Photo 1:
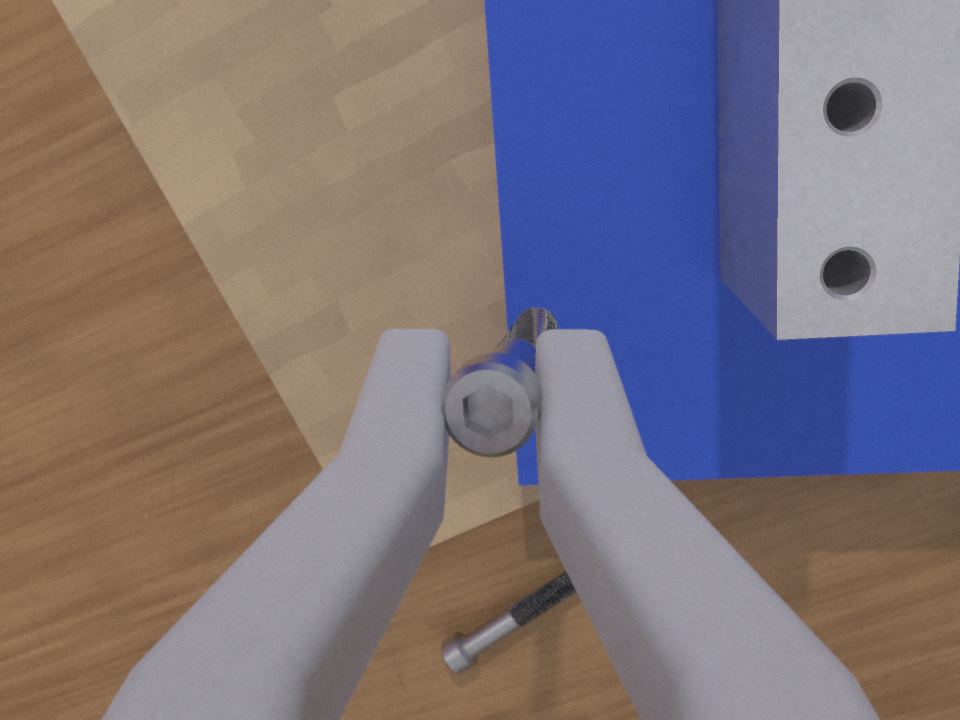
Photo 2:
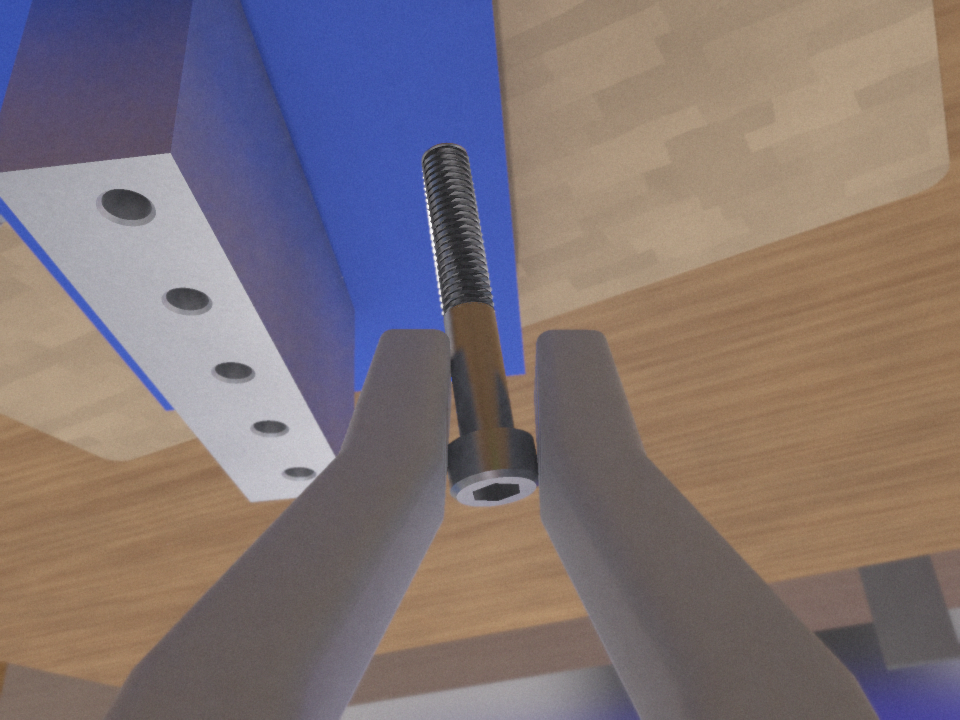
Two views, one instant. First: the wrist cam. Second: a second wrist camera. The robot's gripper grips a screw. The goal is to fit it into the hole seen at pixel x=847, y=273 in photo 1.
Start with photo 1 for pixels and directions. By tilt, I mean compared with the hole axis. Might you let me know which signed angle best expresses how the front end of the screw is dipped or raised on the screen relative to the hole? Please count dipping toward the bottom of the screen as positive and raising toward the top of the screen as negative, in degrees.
+2.6°

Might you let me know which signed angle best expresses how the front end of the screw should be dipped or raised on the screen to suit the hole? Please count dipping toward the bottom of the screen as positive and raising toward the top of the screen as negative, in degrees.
-2.6°

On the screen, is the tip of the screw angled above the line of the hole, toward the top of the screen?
No

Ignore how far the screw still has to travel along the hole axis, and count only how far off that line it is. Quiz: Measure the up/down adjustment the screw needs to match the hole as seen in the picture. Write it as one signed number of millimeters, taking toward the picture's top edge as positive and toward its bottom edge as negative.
+7.9 mm

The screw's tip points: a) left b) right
b

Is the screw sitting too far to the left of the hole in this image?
Yes
